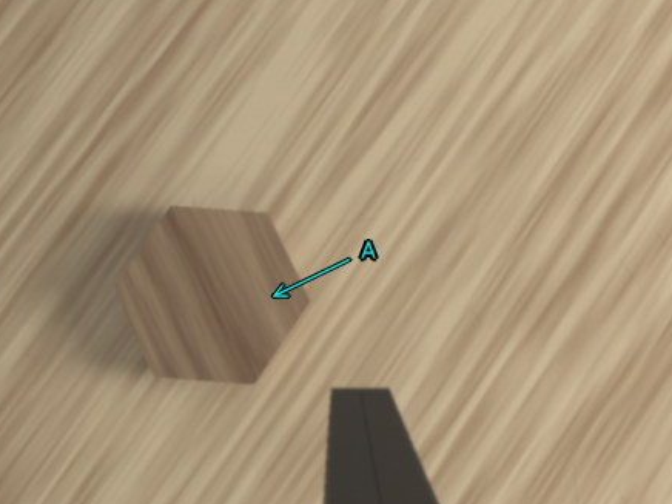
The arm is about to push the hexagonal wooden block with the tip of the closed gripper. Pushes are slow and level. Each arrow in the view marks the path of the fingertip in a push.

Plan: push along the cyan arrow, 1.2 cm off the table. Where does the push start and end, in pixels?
From (349, 259) to (274, 295)

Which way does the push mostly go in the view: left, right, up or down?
left

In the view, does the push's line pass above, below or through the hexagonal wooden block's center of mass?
Below it

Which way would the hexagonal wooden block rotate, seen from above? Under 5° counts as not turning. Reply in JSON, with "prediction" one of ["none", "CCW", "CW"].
{"prediction": "CW"}
